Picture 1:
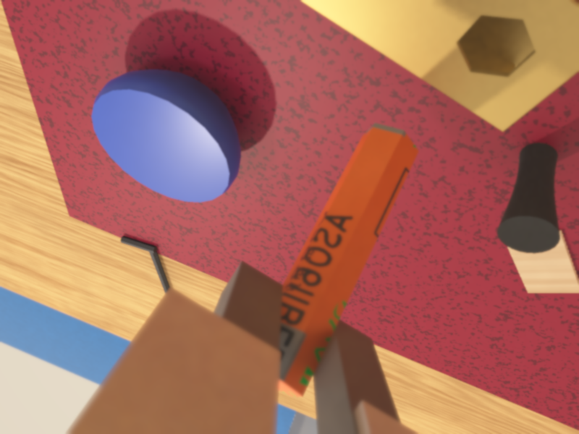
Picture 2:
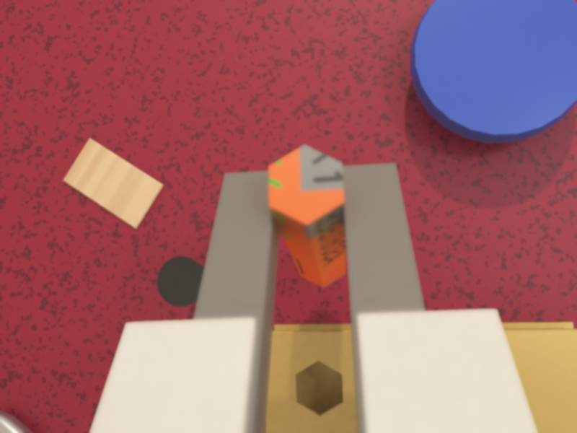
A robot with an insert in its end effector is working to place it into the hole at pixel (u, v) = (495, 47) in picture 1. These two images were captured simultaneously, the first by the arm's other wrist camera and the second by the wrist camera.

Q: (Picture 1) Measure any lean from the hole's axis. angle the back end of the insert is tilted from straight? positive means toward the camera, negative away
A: -10°
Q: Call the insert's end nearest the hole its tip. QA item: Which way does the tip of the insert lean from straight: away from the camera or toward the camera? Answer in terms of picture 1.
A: The tip leans 10° toward the camera.
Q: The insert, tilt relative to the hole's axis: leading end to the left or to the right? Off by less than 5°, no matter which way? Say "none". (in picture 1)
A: right
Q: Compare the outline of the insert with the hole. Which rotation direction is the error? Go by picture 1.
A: Counterclockwise
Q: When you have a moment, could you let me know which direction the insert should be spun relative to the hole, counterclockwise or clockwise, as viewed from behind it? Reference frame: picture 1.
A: Clockwise
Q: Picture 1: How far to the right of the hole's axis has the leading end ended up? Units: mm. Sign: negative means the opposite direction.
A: -19
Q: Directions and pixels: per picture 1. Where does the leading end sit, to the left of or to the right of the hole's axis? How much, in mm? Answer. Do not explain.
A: 19 mm left
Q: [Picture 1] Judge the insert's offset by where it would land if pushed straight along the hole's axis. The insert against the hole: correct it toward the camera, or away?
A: toward the camera
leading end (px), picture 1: [390, 143]
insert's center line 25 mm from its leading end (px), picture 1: [356, 210]
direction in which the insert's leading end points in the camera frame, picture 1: [0.45, -0.80, 0.40]
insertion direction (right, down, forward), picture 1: [0.35, -0.74, 0.57]
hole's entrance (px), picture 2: [319, 388]
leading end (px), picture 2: [322, 262]
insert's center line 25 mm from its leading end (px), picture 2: [318, 244]
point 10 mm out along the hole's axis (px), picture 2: [316, 395]
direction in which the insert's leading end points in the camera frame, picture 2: [0.10, 0.30, 0.95]
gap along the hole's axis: 2 mm
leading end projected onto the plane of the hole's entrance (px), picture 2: [323, 262]
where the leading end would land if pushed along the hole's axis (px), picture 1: [391, 139]
